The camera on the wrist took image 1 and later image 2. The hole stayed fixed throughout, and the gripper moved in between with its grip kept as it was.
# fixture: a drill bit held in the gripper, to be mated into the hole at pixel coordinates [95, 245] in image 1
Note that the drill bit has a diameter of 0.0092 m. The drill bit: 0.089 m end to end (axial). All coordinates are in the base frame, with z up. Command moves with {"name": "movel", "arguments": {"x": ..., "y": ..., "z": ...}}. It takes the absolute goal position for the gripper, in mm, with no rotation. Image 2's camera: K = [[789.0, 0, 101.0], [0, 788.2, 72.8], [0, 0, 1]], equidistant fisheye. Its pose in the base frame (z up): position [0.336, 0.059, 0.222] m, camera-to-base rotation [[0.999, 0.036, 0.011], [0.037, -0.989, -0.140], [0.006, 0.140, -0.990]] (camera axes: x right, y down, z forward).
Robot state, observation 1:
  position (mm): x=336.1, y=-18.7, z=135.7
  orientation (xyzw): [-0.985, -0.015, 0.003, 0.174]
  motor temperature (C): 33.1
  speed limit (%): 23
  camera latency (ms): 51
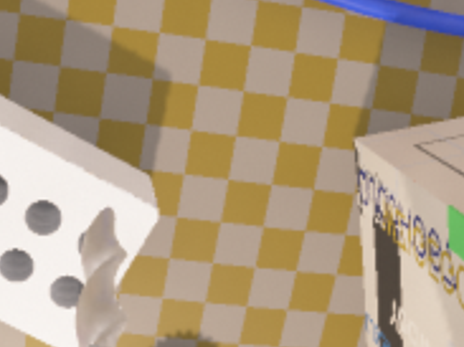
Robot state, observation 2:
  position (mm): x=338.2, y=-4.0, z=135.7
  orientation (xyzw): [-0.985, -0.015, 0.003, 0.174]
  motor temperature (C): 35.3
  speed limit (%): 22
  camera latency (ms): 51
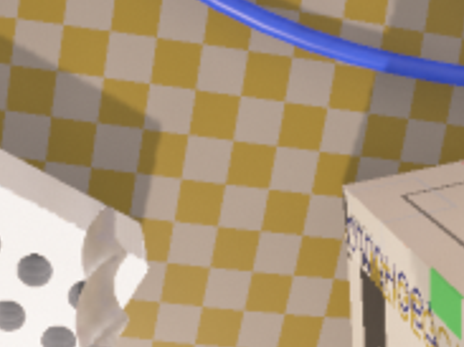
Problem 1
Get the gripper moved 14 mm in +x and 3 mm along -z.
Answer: {"name": "movel", "arguments": {"x": 352.2, "y": -4.0, "z": 132.7}}
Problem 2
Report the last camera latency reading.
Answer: 51 ms
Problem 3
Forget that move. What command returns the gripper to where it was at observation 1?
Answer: {"name": "movel", "arguments": {"x": 336.1, "y": -18.7, "z": 135.7}}
